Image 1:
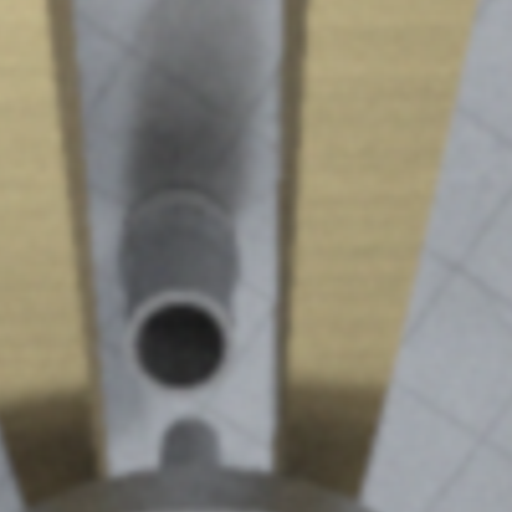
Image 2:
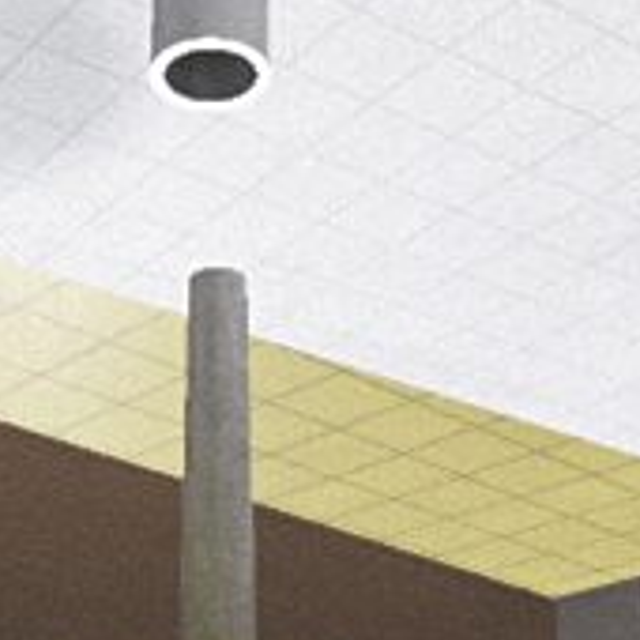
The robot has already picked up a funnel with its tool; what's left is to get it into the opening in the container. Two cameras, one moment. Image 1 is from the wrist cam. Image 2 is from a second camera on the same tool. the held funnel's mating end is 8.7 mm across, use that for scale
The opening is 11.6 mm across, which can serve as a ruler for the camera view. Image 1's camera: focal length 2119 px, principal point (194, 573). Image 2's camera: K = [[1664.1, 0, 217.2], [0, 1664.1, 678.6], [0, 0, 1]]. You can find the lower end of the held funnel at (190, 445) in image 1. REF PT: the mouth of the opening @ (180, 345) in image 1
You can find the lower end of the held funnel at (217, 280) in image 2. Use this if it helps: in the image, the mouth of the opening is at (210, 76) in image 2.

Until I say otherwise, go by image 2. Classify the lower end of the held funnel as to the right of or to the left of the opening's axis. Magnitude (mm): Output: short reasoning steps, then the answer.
Tip at (217, 280), opening at (210, 76)
Gap along the axis ≈ 24.0 mm
Pushed straight in, it lands at (217, 99)
Its miss has a component of 7.2 px right
Scale that way ≈ 8.31 px/mm
Offset = 7.2 / 8.31 = 0.9 mm
Answer: 0.9 mm right

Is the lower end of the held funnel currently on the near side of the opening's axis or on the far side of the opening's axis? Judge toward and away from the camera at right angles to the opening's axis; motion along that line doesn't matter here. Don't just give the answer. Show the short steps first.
Image 2: tip at (217, 280), opening at (210, 76)
Image 1: tip at (190, 445), opening at (180, 345)
Let g be the gap along the axis, d the offset away from image 2's camera, and s the offset to the right in image 2
s ≈ 0.9 mm
In image 2 it looks 22.7 mm out along the axis: 0.83 g + 0.55 d = 22.7
In image 1 it looks 11.5 mm out along the axis: 0.28 g + 0.96 d - 0.01 s = 11.5
Solving: g = 24.1 mm, d = 5.0 mm
Answer: far side
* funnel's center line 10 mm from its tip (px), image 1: (191, 475)
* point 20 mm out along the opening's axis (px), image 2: (210, 229)
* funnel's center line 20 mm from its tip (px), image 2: (217, 438)
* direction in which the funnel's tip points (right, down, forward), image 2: [0.00, -0.97, 0.23]
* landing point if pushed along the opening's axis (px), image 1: (188, 383)

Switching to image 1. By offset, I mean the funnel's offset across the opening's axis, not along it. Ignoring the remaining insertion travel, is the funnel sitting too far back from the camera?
Yes.
